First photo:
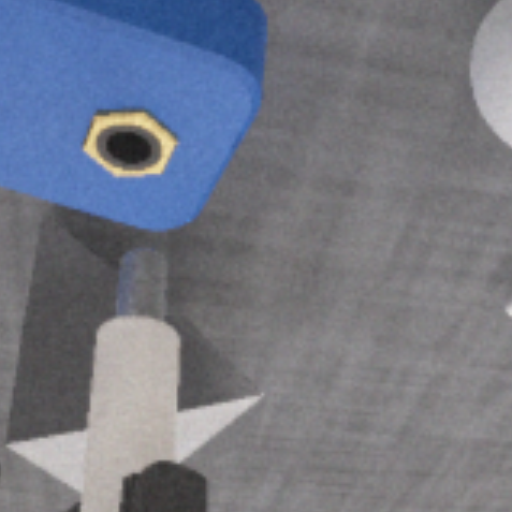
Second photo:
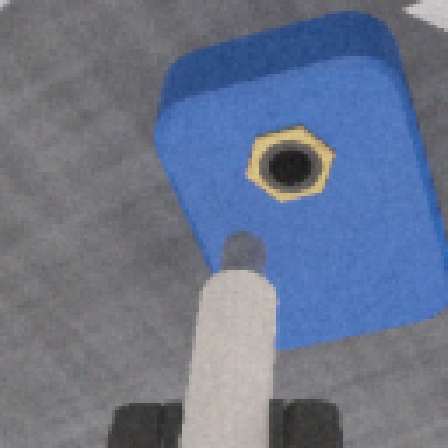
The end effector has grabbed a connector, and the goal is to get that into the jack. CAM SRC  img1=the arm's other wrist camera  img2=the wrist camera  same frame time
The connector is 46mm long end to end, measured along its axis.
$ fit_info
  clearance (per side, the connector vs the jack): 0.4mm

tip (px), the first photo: (144, 258)
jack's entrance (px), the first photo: (128, 147)
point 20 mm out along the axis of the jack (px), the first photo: (105, 270)
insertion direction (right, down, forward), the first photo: [0.00, -0.75, 0.66]
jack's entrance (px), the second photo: (290, 166)
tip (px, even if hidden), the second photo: (244, 245)
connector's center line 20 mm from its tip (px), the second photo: (234, 350)
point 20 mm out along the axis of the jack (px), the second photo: (292, 254)
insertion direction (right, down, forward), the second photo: [0.02, -0.74, 0.67]
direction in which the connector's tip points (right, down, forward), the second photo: [0.06, -0.71, 0.70]
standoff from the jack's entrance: 20.4 mm
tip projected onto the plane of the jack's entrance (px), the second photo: (247, 156)
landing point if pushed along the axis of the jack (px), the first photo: (166, 130)
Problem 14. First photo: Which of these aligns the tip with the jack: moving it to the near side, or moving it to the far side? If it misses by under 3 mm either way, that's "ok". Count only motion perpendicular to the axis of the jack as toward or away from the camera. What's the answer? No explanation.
far side
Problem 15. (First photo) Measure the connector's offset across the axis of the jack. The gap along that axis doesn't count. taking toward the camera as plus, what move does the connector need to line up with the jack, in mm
-4.6 mm
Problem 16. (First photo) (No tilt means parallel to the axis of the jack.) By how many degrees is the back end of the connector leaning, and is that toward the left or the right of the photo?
3°, toward the right.
